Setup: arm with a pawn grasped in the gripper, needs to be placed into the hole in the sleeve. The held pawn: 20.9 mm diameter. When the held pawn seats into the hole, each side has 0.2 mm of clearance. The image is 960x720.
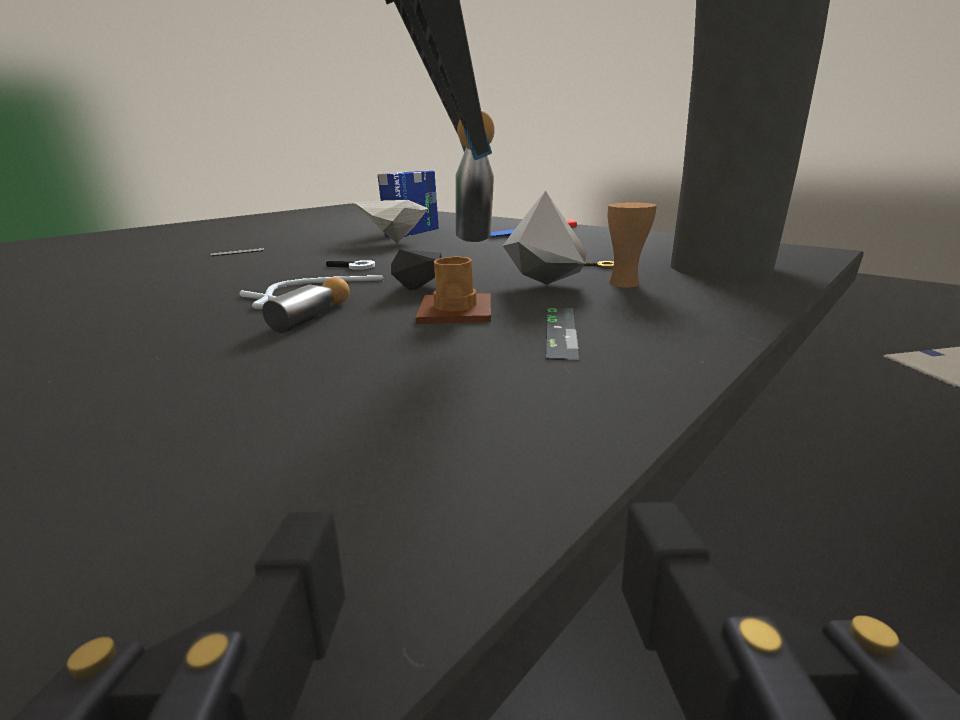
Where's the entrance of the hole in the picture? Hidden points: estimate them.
(452, 260)
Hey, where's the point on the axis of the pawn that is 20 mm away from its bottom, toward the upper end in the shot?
(474, 201)
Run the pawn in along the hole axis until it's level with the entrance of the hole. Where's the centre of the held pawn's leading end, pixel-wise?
(474, 264)
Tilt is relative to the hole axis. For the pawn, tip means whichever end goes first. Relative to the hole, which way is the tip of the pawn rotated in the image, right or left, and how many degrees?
Left, 3 degrees
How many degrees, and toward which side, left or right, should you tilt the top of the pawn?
3 degrees, left
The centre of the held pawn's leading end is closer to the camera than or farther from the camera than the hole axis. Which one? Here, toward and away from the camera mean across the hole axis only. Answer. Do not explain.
closer
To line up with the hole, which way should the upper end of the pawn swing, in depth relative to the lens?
Away from the lens
